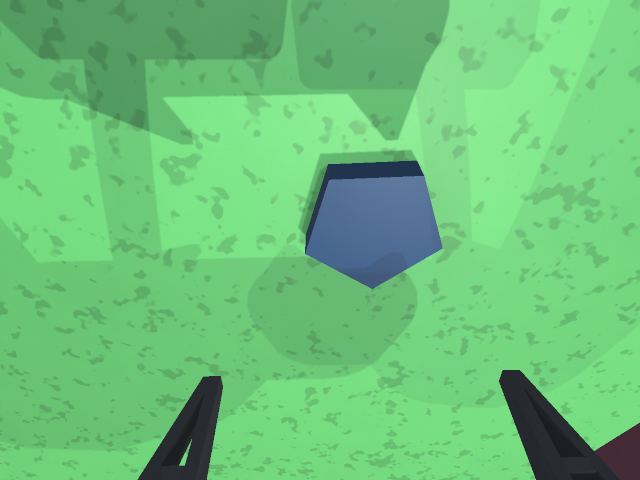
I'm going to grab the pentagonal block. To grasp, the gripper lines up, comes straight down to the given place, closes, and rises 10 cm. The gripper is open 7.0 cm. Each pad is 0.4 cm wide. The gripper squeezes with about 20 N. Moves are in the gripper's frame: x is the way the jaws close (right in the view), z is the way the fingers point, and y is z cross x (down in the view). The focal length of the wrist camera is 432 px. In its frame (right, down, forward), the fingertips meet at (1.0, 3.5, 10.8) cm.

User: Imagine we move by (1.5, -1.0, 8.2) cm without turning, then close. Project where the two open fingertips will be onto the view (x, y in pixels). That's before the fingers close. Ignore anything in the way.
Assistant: (292, 191) and (470, 188)

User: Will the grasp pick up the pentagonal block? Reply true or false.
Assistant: true
